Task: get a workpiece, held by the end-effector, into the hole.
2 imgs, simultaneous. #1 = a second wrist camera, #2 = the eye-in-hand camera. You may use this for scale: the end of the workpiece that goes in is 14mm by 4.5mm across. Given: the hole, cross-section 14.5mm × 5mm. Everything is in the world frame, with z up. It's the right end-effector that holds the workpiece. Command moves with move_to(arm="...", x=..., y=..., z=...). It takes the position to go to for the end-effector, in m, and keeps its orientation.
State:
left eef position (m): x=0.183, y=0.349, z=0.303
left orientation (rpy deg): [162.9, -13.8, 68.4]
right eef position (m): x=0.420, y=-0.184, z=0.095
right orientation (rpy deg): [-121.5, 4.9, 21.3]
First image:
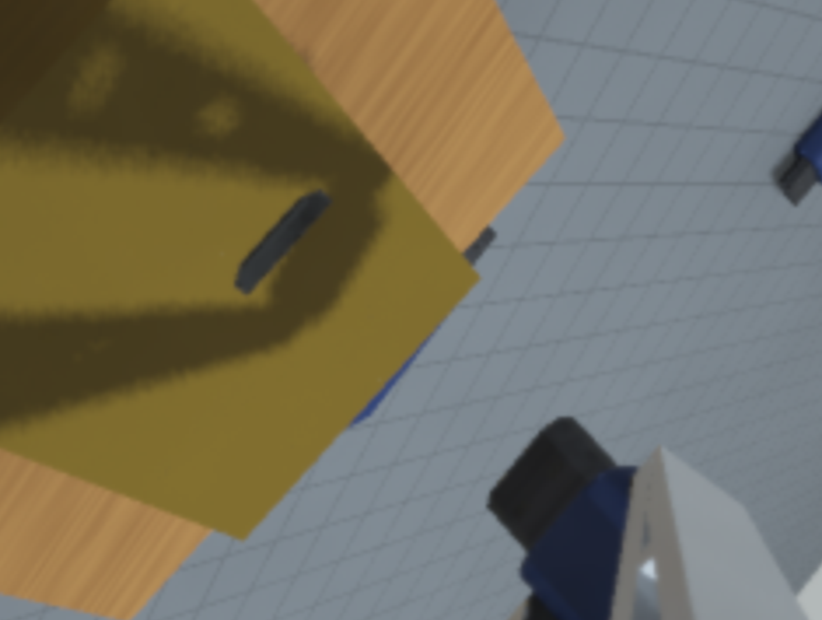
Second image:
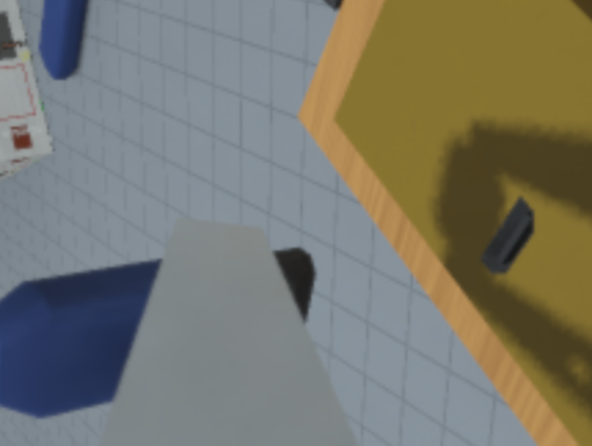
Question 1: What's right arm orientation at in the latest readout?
[-121.5, 4.9, 21.3]
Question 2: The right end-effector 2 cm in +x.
move_to(arm="right", x=0.440, y=-0.184, z=0.095)
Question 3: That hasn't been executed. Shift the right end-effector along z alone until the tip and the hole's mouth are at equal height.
move_to(arm="right", x=0.420, y=-0.184, z=0.054)
